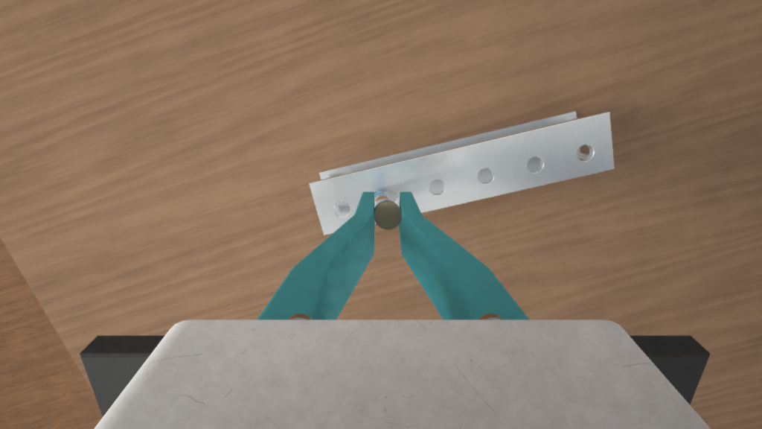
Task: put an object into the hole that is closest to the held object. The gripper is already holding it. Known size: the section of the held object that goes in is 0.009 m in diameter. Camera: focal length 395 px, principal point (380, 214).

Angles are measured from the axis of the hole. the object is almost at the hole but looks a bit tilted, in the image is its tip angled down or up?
its tip is angled down.
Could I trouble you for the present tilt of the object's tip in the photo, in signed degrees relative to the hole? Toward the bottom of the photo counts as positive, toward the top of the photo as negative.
+8°
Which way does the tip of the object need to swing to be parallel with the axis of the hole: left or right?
right
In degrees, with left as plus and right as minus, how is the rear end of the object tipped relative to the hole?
-3°
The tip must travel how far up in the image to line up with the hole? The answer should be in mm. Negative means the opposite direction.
-1.5
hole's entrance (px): (389, 198)
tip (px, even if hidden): (378, 197)
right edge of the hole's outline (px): (397, 198)
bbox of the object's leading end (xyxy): [372, 190, 384, 203]
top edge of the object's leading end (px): (378, 190)
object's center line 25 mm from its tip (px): (380, 200)
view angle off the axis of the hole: 13 degrees
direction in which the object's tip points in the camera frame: [-0.04, -0.12, 0.99]
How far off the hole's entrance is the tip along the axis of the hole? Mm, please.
Can't tell exactly when looking along the axis: roughly 0 to 21 mm. A side view would help.
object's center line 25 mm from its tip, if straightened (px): (378, 207)
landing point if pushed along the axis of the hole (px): (378, 196)
